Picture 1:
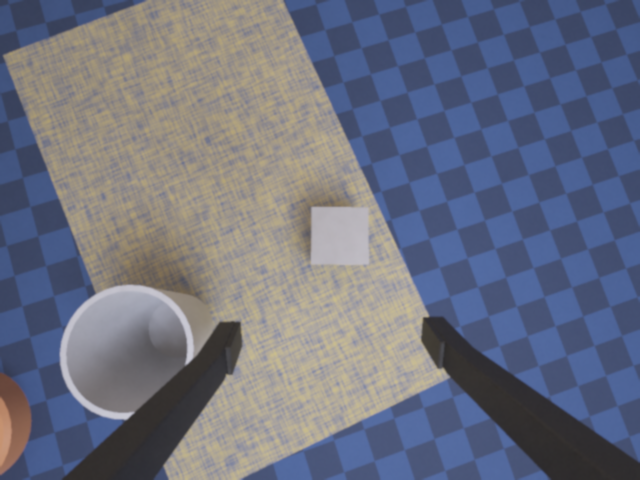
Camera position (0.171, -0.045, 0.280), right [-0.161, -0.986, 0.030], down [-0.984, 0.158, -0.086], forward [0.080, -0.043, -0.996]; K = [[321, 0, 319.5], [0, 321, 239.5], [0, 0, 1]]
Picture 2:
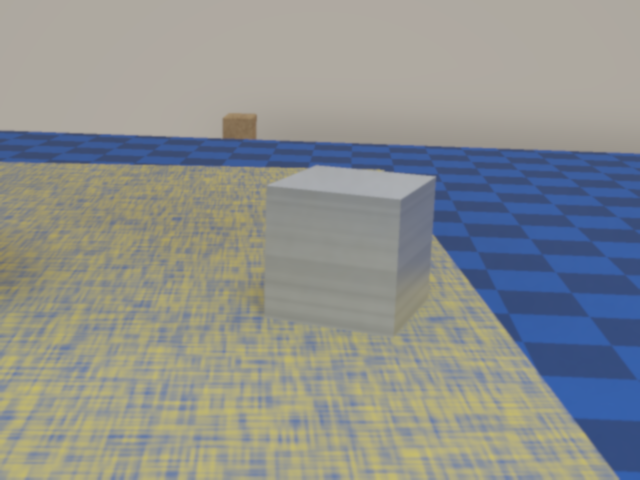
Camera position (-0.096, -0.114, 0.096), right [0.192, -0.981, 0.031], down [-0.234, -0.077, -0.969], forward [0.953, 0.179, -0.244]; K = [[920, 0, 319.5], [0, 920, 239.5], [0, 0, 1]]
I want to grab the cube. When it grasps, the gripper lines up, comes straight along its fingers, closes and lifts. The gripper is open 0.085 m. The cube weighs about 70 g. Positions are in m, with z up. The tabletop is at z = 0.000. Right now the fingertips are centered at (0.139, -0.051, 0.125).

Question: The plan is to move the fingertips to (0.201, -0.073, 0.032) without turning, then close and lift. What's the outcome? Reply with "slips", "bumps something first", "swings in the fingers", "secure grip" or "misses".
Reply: secure grip

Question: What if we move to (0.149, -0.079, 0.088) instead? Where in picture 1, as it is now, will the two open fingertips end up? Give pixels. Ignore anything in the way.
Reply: (300, 296) and (442, 293)

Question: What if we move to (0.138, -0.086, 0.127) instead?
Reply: (315, 325) and (495, 320)

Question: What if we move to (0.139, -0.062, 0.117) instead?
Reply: (268, 326) and (438, 321)

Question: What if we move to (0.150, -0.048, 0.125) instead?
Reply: (233, 311) and (412, 307)
